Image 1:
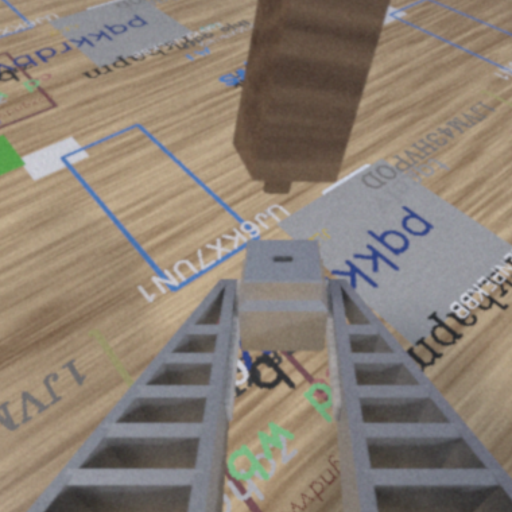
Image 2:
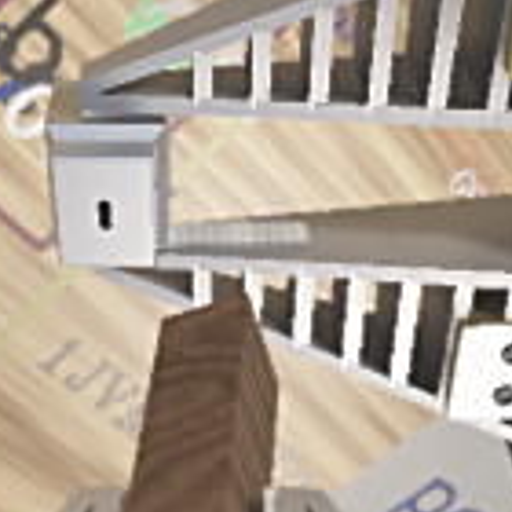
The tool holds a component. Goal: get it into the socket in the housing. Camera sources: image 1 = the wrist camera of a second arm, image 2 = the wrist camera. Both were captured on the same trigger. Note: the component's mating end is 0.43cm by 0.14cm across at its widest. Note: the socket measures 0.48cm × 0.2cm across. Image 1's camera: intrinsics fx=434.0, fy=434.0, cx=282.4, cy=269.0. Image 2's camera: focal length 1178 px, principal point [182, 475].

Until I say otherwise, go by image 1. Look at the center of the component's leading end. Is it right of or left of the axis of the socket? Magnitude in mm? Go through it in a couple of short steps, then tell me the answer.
Tip at [276, 191], socket at [282, 259]
Gap along the axis ≈ 28.0 mm
Pushed straight in, it lands at [277, 314]
Its miss has a component of 5.4 px left
Scale that way ≈ 4.84 px/mm
Offset = 5.4 / 4.84 = 1.1 mm
So: Left, 1.1 mm
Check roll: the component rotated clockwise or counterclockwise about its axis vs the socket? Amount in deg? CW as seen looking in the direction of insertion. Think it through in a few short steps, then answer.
Across its tip, its midline runs from [263, 191] to [289, 191]
Matched to the socket, that would run from [262, 189] to [290, 194]
So it's rolled about 19° counterclockwise
So: Counterclockwise, 19 degrees
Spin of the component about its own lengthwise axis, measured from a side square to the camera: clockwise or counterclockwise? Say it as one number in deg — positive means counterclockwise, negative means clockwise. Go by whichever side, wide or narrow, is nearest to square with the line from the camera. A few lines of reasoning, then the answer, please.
Across its tip, its midline runs from [263, 191] to [289, 191]
Square to the camera, that would run from [262, 188] to [290, 194]
So it's rolled about 25° counterclockwise
So: +25
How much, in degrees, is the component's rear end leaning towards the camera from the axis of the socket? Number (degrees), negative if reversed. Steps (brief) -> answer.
If it were straight, the component would be seen about 57° from end-on
It's seen about 61° from end-on
Its rear end leans 61 - 57 = 4° farther from the camera, so its tip points closer to the camera
So: -4
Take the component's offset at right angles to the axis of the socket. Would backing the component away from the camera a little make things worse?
No
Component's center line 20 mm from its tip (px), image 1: [310, 47]
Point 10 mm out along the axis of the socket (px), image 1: [282, 222]
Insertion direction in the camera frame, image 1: [0.00, 0.73, 0.69]
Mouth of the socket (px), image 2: [105, 215]
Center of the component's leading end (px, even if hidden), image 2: [223, 336]
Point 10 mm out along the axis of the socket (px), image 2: [100, 252]
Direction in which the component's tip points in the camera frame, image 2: [0.08, -0.49, 0.87]
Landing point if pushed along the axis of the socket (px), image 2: [220, 221]
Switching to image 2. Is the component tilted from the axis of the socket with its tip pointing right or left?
Right
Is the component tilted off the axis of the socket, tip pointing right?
Yes
